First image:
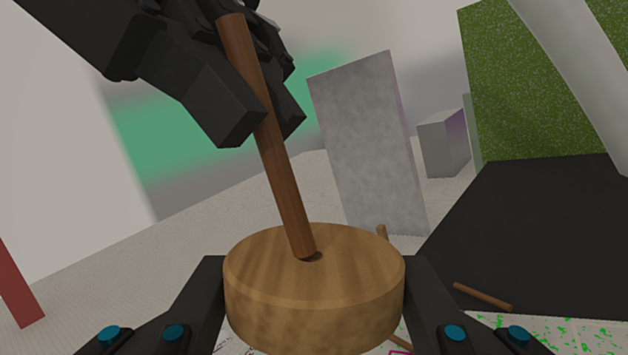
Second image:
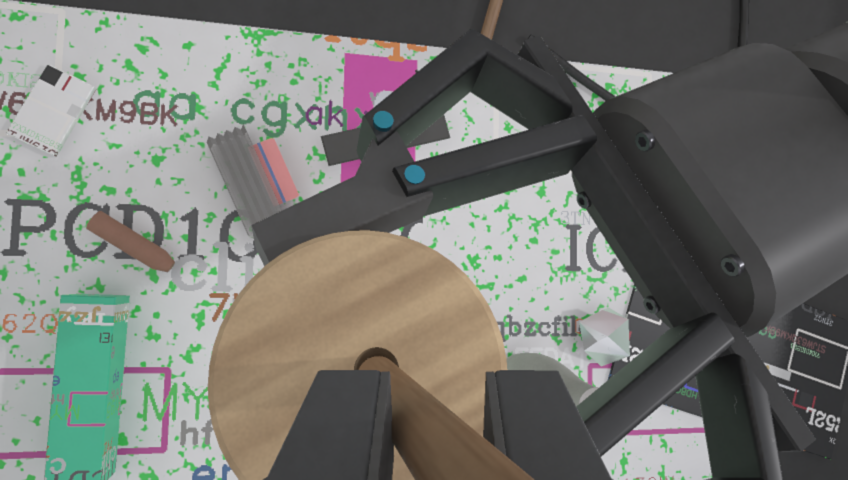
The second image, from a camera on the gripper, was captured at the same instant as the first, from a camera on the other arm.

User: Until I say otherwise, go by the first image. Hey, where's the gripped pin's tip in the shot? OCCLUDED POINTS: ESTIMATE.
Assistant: (305, 251)
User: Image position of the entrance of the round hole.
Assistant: (309, 255)
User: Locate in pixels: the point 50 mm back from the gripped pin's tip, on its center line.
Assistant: (253, 90)
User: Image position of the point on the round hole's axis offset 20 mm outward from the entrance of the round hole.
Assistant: (309, 193)
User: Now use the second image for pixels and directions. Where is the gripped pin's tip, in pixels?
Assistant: (377, 377)
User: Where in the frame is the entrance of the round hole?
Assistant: (376, 369)
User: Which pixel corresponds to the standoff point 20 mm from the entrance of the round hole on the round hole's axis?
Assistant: (374, 357)
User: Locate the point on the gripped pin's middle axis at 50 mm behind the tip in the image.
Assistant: (446, 456)
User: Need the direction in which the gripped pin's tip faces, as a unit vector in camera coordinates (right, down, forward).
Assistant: [-0.21, 0.07, 0.97]
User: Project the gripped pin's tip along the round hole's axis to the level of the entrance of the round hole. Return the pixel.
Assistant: (377, 377)
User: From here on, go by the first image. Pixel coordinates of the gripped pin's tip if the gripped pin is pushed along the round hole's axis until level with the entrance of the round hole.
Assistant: (305, 255)
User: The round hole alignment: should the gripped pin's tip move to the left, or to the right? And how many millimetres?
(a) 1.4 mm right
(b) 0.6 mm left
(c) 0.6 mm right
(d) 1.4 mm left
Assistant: a
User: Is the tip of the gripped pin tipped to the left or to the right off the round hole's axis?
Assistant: right
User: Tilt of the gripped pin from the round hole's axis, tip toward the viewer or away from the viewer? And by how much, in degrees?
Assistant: away, 1 deg
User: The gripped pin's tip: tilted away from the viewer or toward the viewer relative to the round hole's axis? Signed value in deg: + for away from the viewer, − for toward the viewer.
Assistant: 1
